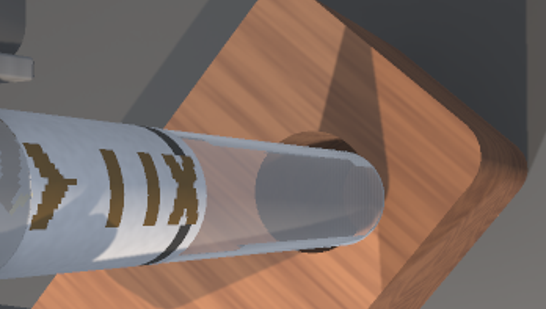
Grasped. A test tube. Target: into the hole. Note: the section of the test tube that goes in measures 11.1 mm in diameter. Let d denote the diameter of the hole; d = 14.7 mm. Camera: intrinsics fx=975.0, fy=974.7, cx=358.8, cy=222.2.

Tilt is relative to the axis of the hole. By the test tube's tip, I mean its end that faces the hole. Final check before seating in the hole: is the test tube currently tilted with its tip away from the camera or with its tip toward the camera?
It is tilted with its tip 6° toward the camera.
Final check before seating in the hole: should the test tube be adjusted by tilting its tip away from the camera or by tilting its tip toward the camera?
It should be adjusted by tilting its tip 6° away from the camera.
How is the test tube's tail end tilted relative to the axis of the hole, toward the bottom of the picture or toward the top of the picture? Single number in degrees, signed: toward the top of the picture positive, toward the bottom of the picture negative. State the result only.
0
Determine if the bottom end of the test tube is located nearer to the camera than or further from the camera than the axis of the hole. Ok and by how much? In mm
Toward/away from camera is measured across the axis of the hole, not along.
nearer, 4 mm
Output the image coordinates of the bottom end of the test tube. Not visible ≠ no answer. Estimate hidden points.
[344, 198]
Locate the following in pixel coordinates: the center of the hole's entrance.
[311, 192]
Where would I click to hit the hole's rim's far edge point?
[254, 190]
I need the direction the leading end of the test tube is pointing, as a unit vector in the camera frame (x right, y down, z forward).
[0.39, -0.02, 0.92]
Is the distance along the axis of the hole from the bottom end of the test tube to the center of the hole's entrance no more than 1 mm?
yes
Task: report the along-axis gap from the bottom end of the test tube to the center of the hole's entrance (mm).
1 mm
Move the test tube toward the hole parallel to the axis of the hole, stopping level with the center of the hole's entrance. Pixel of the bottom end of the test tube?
[345, 198]
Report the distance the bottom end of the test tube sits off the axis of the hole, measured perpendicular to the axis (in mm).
4 mm
